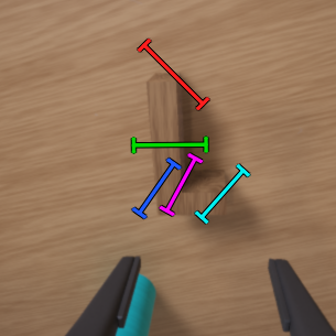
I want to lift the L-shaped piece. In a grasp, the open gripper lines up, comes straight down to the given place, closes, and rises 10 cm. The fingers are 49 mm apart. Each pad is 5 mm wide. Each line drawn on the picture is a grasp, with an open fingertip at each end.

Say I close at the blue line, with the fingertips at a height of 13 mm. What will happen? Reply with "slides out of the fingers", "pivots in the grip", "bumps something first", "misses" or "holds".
bumps something first
